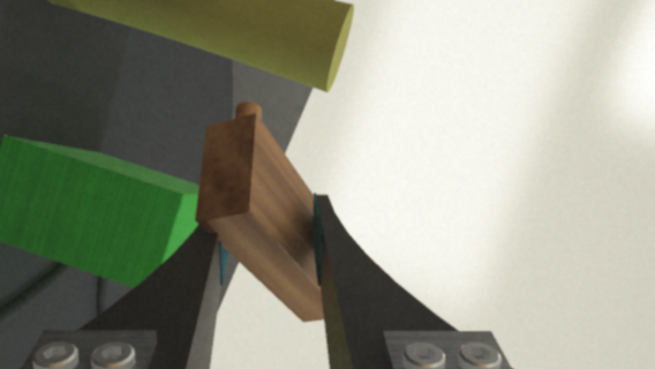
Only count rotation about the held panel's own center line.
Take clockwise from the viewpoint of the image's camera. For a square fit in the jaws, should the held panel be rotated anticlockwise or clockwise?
Clockwise

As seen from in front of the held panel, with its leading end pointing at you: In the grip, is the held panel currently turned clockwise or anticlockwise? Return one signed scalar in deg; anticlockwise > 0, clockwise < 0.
-24.5
